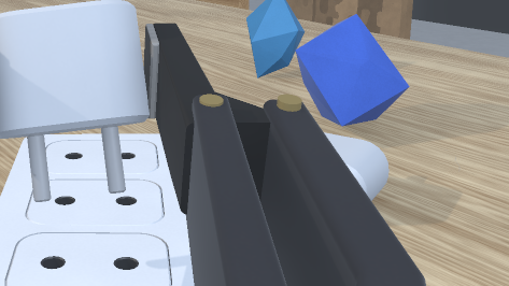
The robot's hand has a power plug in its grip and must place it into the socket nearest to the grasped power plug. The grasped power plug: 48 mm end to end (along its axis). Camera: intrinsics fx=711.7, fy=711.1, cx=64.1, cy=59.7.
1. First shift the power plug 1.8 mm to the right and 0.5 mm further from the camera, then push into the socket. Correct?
No. Tilt the power plug's top 5.0 deg to the right and 21.4 deg nearer to the camera, pivoting on its bottom. Turn it 4.7 deg clockwise, as seen from its top. Then make that move, and guide it straight in.
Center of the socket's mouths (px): x=89, y=262
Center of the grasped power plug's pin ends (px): x=80, y=197
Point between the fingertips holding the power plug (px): x=65, y=59
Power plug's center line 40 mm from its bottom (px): x=61, y=41
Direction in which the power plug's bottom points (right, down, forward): [0.12, 0.98, -0.13]
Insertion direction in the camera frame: [0.04, 0.97, 0.24]
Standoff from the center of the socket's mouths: 18.8 mm
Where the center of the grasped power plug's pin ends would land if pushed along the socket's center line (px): x=82, y=264
